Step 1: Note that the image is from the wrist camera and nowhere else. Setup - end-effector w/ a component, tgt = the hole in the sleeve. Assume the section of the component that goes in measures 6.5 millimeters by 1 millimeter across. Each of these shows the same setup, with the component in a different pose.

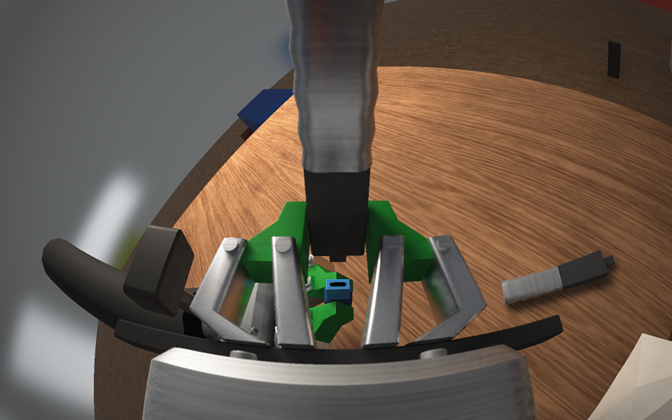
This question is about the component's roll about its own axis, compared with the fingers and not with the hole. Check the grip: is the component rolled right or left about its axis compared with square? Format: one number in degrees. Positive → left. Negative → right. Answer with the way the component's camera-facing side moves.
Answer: 0

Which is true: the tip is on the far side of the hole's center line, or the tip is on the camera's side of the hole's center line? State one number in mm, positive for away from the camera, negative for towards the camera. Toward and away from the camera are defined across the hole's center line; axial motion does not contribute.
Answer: 0

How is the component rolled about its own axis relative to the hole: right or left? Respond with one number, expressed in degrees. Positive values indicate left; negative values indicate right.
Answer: 0

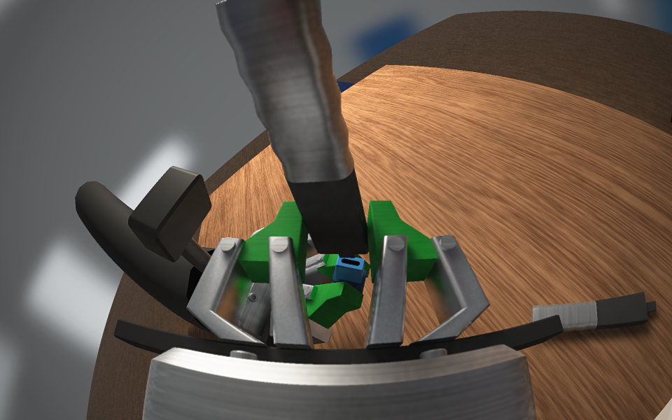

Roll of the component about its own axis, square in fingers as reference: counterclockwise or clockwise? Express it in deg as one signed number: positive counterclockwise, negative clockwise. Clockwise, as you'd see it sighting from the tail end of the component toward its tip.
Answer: -6

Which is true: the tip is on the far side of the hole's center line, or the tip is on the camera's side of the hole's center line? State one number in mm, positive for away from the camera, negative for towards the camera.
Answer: 1

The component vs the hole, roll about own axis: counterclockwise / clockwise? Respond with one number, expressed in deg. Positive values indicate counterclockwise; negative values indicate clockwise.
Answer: 8

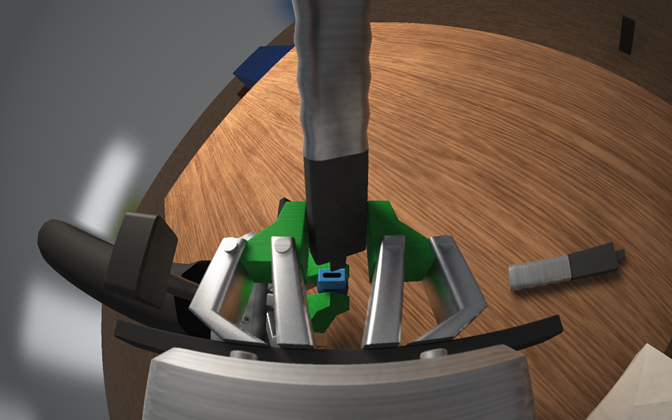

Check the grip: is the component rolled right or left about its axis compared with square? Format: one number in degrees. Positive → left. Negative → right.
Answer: -22

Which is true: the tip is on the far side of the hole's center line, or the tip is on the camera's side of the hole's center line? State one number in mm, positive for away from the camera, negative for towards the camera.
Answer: 0

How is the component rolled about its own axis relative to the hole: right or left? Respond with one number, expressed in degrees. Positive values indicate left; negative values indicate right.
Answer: -22

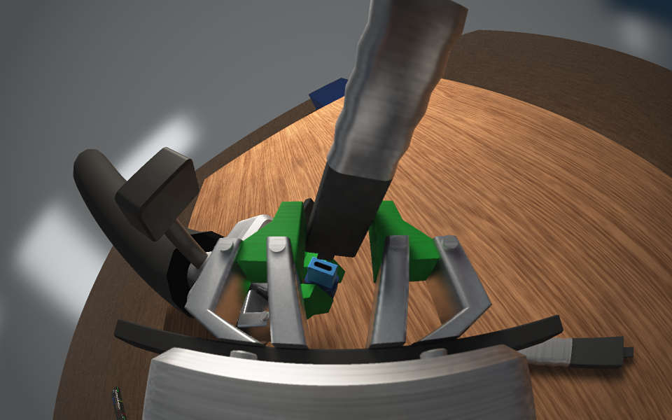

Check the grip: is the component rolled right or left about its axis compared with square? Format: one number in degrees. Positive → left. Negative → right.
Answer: 0

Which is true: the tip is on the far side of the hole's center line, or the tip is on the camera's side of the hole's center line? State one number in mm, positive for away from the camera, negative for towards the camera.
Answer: 1

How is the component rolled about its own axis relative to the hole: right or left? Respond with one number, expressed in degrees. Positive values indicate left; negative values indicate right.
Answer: -20

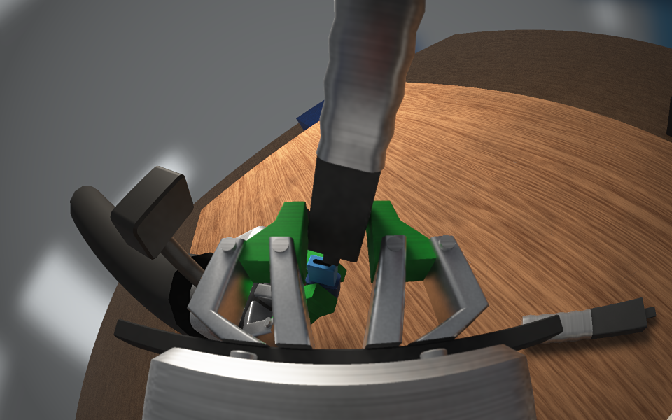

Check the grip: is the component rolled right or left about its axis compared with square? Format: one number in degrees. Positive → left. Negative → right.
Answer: 14

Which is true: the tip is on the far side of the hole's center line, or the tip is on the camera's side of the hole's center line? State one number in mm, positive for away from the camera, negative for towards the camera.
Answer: -1

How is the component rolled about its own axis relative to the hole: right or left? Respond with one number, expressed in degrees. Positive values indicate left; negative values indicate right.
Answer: -1

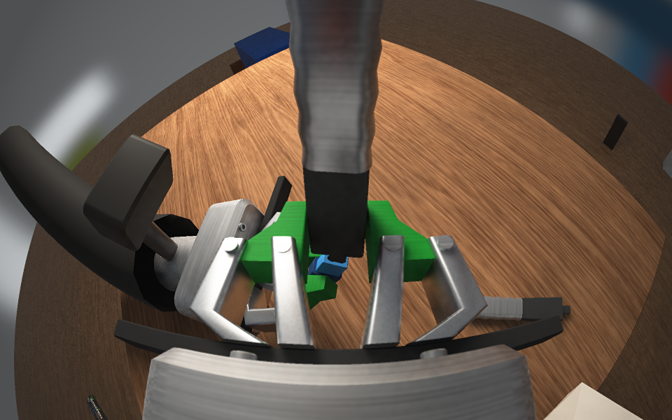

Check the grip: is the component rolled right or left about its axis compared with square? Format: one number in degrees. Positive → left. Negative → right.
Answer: 7

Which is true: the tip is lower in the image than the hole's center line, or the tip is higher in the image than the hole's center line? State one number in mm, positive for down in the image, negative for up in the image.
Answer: 3

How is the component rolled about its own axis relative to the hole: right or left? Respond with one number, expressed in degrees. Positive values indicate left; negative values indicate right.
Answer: 0

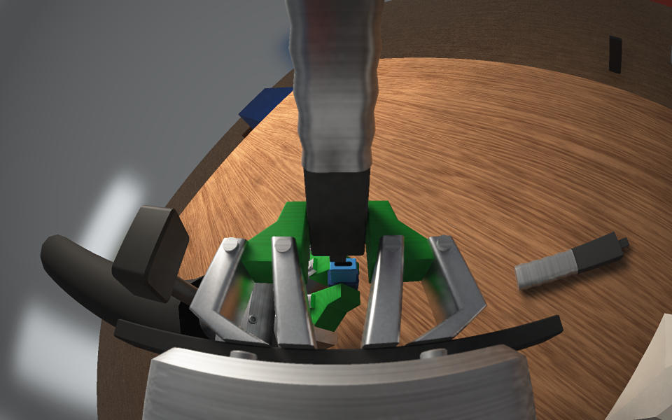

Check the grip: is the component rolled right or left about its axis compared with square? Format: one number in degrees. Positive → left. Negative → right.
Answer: 0

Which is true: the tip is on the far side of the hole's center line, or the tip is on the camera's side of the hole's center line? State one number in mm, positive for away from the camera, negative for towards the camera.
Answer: -3

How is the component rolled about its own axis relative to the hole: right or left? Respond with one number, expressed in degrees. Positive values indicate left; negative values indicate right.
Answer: 0
